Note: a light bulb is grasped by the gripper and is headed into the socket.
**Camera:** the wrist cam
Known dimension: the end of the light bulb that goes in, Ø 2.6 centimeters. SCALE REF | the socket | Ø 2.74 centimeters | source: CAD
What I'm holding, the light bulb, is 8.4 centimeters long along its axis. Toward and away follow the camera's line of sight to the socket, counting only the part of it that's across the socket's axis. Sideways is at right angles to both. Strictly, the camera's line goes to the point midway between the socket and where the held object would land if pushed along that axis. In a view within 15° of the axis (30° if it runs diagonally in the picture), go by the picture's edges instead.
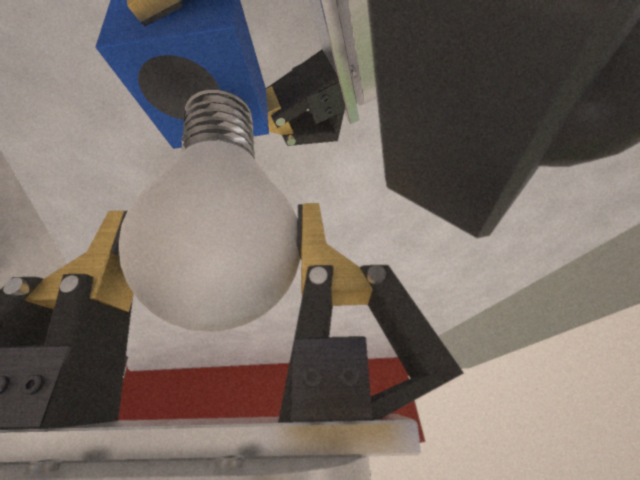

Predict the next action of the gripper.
Move the light bulb 13.8 mm left and 6.2 mm closer to the camera. Then guide it straight in.
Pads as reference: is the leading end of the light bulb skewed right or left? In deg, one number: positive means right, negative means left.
-7
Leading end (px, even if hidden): (219, 114)
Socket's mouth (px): (181, 91)
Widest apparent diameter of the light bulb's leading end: 64 px
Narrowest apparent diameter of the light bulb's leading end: 45 px
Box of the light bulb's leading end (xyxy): [187, 88, 249, 135]
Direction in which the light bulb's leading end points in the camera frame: [-0.15, -0.90, 0.42]
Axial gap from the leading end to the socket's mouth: 0.8 mm
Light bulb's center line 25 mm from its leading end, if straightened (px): (218, 163)
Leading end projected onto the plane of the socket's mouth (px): (219, 112)
